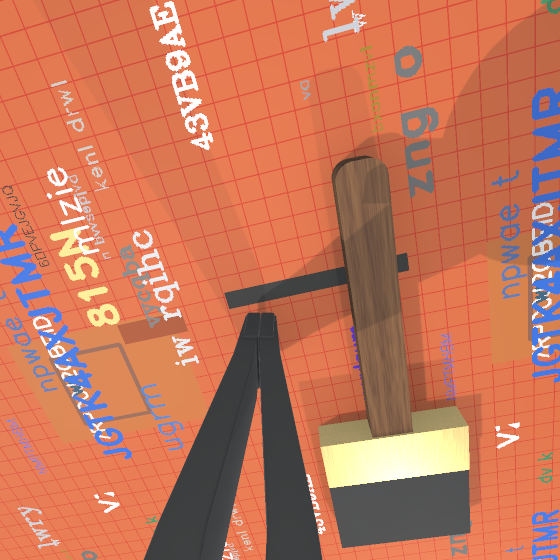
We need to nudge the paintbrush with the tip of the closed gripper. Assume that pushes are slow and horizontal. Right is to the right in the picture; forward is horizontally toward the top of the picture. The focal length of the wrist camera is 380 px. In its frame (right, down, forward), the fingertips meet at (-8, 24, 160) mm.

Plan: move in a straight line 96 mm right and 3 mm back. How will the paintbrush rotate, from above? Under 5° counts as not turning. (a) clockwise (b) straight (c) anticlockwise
a

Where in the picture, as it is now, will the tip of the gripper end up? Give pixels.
(491, 346)

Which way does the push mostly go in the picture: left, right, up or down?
right
